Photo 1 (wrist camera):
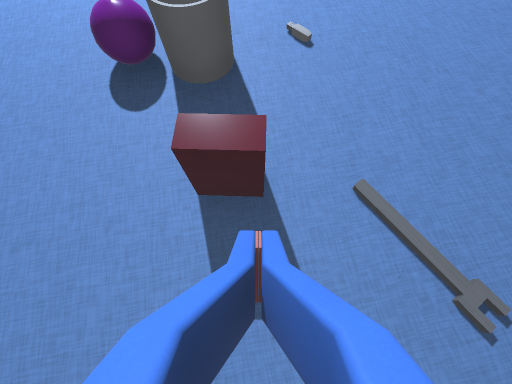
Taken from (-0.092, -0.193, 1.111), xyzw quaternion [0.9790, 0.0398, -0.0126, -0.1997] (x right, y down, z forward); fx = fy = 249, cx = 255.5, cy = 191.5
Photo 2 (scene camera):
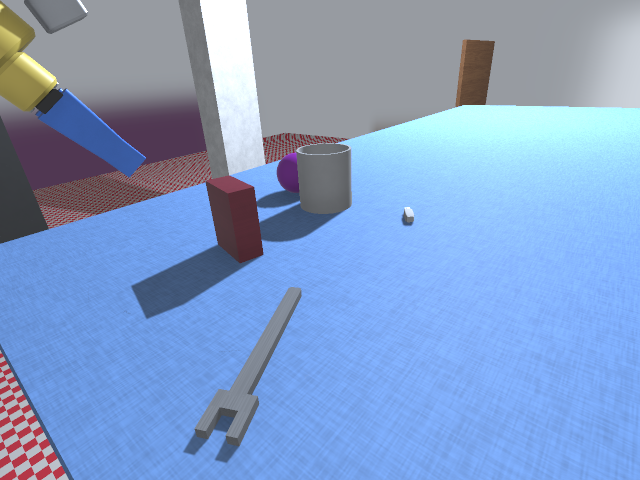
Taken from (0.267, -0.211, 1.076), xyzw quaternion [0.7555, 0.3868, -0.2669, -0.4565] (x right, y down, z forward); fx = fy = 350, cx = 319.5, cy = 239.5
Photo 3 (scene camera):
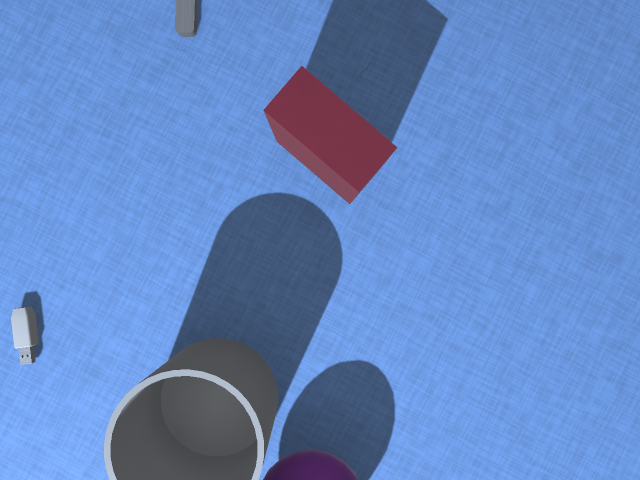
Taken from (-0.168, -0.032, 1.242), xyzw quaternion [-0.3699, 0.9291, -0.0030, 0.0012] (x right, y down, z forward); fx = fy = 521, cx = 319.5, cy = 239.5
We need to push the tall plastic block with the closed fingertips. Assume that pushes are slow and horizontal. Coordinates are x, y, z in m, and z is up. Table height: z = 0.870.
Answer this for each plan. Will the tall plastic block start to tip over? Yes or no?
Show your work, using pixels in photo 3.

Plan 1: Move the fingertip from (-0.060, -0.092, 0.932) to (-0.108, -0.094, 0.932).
Center of mass: (328, 144)
Path: (256, 45) to (318, 97)
The push is 0.062 m up, and the edge of the base is 0.036 m past the center of mass.
Tipping takes table friction over about 0.6, and most tables have less.
Answer: No
